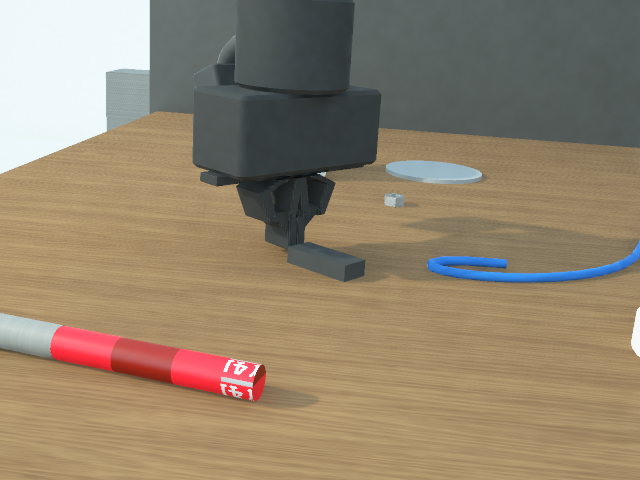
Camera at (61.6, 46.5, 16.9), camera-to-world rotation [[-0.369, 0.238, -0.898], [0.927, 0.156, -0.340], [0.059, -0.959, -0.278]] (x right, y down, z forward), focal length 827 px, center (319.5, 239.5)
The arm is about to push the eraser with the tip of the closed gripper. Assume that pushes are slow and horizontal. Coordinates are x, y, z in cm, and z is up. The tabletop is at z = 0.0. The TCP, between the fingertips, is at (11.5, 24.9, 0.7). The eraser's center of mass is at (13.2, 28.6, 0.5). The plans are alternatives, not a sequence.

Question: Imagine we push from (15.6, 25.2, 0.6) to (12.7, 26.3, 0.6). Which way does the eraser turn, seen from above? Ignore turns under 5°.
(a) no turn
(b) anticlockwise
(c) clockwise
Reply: c

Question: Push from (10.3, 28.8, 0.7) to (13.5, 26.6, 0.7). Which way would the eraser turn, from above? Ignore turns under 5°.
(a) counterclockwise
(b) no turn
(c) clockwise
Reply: a

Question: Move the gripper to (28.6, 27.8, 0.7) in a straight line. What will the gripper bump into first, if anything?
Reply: The eraser

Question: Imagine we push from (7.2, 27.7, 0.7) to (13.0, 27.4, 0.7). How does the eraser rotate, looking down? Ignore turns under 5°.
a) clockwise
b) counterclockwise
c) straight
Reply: b

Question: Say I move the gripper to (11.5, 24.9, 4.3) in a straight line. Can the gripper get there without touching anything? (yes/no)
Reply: yes

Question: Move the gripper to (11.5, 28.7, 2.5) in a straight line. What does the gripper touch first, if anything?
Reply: The eraser

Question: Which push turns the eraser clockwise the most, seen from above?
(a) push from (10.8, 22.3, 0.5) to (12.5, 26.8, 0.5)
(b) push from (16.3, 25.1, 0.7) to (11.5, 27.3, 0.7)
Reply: (b)
